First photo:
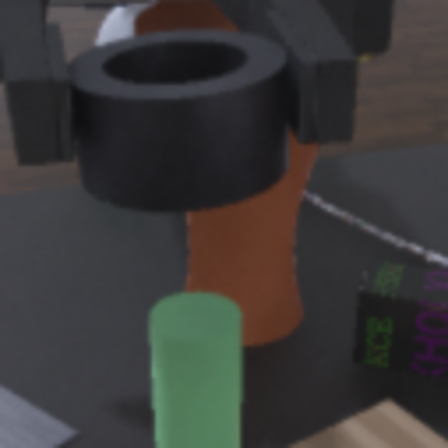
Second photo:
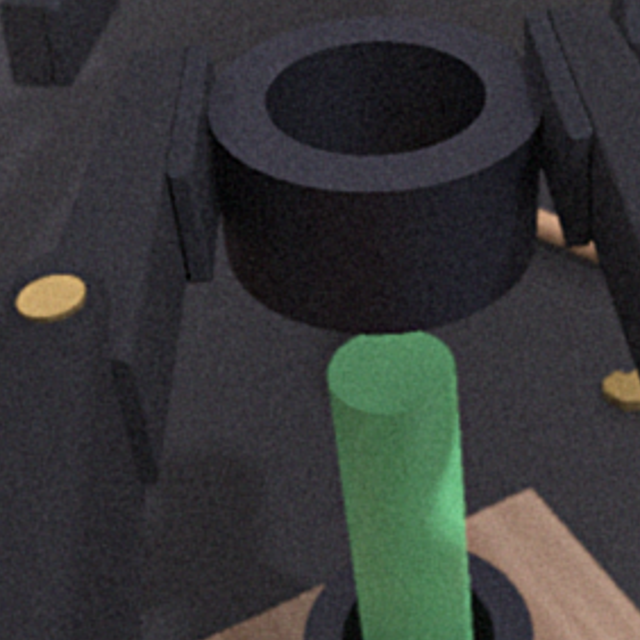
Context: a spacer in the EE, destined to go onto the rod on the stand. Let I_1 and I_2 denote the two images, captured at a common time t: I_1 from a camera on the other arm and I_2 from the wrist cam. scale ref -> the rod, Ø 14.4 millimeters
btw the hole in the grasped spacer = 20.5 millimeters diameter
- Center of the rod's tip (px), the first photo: [195, 315]
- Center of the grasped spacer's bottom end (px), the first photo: [184, 169]
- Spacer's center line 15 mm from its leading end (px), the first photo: [176, 68]
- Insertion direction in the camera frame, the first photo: [0.00, 0.81, 0.58]
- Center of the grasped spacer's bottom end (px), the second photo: [380, 232]
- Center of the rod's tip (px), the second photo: [391, 369]
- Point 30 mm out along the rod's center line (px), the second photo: [368, 141]
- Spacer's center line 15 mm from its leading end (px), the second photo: [375, 103]
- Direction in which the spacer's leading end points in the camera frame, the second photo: [0.05, 0.82, 0.57]
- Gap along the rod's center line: 22.4 mm
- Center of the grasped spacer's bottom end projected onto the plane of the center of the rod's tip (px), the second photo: [396, 400]
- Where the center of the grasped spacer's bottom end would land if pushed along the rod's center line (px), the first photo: [188, 298]
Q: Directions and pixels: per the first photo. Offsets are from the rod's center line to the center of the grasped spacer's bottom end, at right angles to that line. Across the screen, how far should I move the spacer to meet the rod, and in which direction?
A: 1.0 mm to the right
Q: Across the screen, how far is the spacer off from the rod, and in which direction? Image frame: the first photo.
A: 1.0 mm to the left
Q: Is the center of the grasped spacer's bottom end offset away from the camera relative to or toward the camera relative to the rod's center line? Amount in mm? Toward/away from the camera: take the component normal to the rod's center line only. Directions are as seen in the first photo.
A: Away, 5.1 mm
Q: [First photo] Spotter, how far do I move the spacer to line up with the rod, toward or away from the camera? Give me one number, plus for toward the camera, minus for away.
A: +5.1 mm
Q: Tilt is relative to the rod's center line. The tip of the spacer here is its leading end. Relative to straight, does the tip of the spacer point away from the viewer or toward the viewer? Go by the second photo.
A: away
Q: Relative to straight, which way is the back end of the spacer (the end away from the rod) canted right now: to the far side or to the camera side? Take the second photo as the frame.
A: Camera side
